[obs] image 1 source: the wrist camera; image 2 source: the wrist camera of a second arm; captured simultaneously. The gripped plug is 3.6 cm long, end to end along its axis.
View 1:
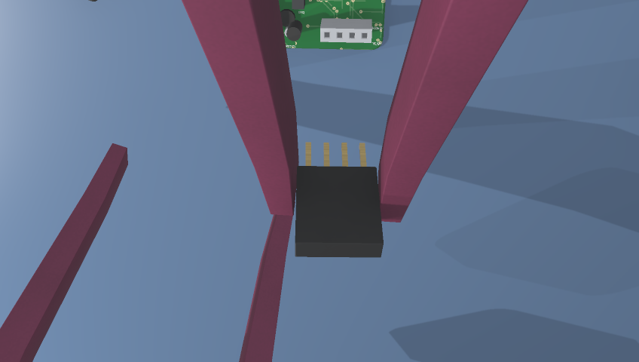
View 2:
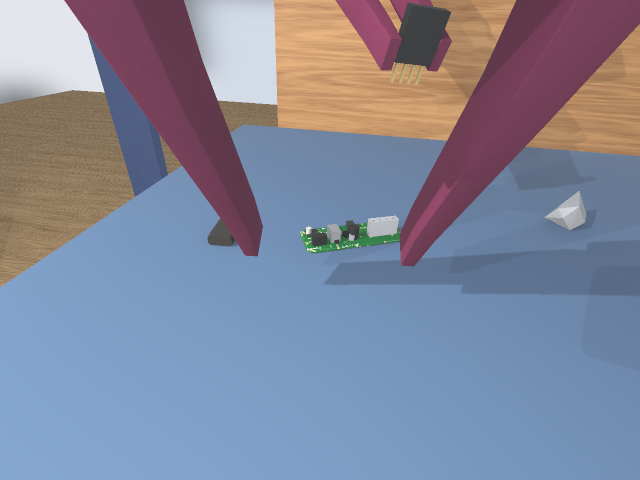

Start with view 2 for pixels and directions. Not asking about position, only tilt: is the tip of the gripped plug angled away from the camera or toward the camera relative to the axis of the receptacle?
away
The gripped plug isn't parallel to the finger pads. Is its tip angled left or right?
left
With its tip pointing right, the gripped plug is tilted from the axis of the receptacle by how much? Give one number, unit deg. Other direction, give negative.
-10.6
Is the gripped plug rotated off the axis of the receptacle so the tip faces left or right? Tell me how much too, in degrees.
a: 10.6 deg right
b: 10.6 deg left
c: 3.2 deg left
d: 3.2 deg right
b
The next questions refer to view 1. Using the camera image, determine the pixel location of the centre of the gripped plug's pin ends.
(335, 144)
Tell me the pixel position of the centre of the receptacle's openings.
(345, 35)
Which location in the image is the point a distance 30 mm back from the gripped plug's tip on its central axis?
(338, 230)
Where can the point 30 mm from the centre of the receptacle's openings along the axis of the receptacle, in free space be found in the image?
(343, 65)
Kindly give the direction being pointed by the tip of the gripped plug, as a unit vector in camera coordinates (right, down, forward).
[-0.01, -0.76, 0.65]
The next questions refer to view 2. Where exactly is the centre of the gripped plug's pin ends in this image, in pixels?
(403, 83)
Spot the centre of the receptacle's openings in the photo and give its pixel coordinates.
(383, 219)
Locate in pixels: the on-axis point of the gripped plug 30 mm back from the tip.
(424, 22)
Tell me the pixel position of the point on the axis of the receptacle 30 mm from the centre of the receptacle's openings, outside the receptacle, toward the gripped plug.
(390, 179)
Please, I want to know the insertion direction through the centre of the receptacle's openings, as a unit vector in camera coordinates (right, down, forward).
[-0.04, 0.84, 0.54]
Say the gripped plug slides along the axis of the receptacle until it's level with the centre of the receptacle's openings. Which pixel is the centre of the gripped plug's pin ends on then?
(382, 218)
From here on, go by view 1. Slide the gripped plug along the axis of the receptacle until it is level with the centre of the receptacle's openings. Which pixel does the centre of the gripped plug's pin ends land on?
(343, 34)
